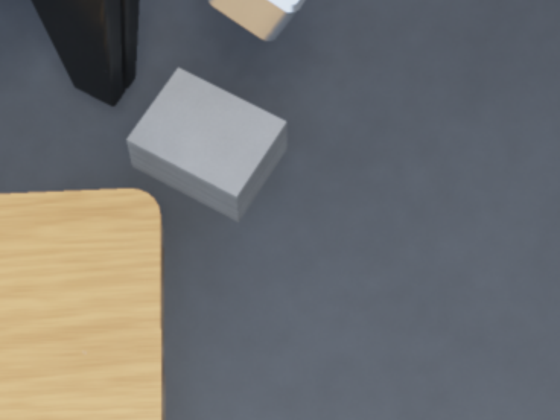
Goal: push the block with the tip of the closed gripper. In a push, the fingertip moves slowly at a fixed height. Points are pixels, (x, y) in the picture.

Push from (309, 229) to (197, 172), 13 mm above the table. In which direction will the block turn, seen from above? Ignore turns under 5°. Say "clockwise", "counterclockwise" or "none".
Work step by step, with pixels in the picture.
In the picture, it goes mostly left.
The center of mass is at (208, 144). Projected to the push's height, it's at (207, 139).
The push's line passes below the center of mass.
Pushing left, below the center of mass, turns it clockwise.
Answer: clockwise
